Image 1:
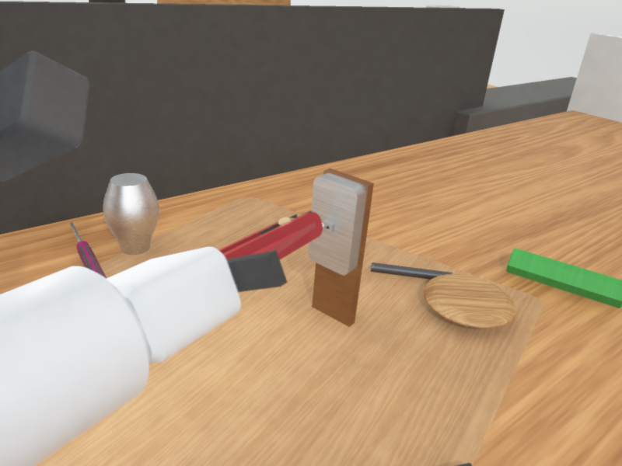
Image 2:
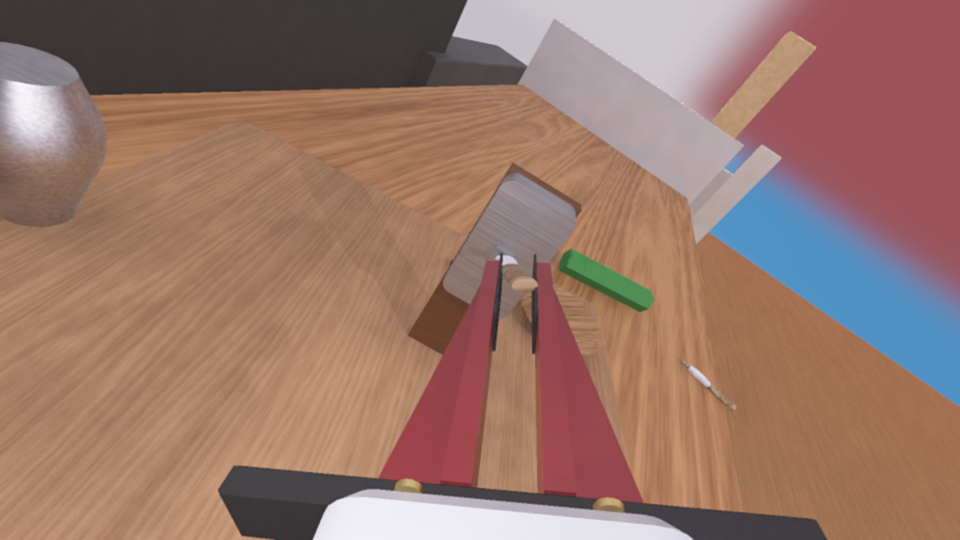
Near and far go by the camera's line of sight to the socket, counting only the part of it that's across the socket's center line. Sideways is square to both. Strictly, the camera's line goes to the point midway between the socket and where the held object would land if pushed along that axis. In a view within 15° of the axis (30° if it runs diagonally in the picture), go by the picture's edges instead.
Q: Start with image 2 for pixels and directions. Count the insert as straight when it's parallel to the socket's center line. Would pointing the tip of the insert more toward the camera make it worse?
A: No
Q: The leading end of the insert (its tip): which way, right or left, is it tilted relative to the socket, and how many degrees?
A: Left, 11°
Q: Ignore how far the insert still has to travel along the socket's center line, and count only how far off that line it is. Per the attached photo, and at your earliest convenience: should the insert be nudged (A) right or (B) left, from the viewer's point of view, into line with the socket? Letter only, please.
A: A
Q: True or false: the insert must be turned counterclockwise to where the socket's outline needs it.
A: False
